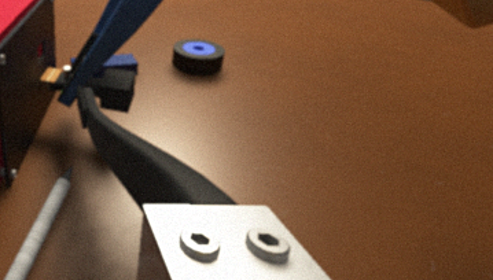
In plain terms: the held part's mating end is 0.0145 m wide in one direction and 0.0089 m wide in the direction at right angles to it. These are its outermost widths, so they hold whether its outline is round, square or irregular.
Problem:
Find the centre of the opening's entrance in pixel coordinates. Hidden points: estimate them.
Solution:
(42, 50)

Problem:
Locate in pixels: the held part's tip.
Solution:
(44, 79)

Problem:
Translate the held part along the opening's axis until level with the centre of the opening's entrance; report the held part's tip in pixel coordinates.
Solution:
(43, 78)

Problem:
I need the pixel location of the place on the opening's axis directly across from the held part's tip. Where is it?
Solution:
(43, 51)

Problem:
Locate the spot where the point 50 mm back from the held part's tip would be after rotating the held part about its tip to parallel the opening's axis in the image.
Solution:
(121, 86)

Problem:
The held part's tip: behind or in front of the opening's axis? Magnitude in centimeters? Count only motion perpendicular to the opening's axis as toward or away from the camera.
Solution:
Hard to tell from this view: probably between 0.00 cm and 1.40 cm behind. A closer look or another angle would help.

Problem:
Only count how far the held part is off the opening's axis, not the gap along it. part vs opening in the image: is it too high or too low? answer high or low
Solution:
low

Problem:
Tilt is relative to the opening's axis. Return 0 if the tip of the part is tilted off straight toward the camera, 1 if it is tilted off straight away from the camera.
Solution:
1

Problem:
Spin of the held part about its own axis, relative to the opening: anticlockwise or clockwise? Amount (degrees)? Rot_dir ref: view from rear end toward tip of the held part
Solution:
Unclear from this view: somewhere between 18° clockwise and 11° anticlockwise. A closer look or another angle would help.

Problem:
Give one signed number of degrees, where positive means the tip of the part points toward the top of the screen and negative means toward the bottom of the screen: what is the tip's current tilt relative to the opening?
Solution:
3

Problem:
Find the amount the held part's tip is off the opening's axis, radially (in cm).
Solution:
2.03 cm
